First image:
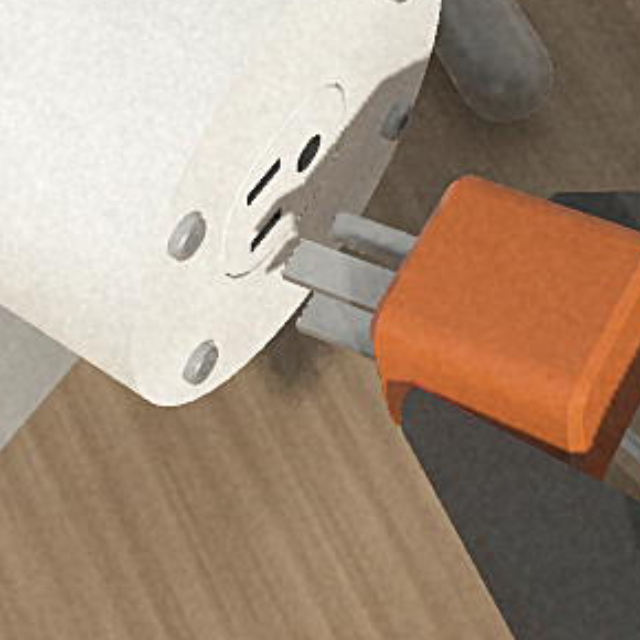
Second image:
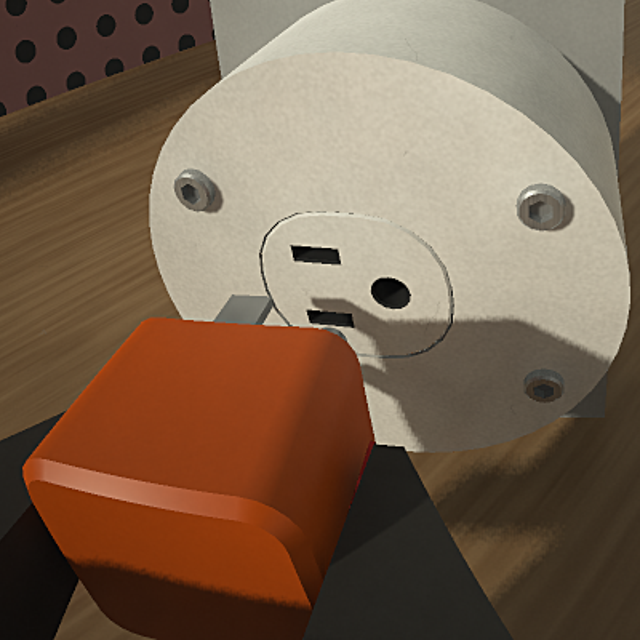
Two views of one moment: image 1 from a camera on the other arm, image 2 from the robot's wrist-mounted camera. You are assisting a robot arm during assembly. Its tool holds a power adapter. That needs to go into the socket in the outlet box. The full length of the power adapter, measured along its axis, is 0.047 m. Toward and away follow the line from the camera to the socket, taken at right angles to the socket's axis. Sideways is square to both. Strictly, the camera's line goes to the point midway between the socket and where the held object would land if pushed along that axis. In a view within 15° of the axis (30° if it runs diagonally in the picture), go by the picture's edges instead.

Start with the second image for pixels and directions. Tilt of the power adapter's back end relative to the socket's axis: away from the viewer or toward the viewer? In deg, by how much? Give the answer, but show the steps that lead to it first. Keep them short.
Tip at [293, 337]
30 mm back along its center line: [228, 476]
If it were straight, that would be at [218, 499]
The difference has a component of 21.4 px toward the viewer
At about 3.72 px/mm, that's 21.4 / 3.72 = 5.8 mm
Its back end leans asin(5.8 / 30) = 11° that way, so its tip points away from the viewer
Answer: Toward, 11 degrees

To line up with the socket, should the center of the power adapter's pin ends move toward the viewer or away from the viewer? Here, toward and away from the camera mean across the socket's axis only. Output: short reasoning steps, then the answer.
The second image: tip at [293, 337], socket at [354, 290]
The first image: tip at [315, 256], socket at [285, 181]
Let g be the gap along the axis, d the offset away from the second image's camera, and s the offset to the right in the second image
s ≈ -5.2 mm
In the second image it looks 10.3 mm out along the axis: 0.68 g + 0.73 d + 0.03 s = 10.3
In the first image it looks 8.9 mm out along the axis: 0.95 g + 0.18 d + 0.27 s = 8.9
Solving: g = 9.9 mm, d = 5.1 mm
Answer: Toward

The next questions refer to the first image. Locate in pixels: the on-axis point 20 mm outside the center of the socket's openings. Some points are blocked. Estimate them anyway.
[403, 249]

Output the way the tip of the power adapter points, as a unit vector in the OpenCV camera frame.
[-0.84, -0.28, 0.47]

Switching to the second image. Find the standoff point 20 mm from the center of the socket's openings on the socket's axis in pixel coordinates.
[315, 382]

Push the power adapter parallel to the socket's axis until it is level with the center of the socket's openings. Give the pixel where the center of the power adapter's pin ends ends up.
[314, 295]

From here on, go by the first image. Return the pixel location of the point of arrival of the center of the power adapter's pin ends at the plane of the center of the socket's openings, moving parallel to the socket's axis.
[257, 222]

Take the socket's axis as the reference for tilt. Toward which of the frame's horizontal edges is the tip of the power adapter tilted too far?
Toward the bottom edge

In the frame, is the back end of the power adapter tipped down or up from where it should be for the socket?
up
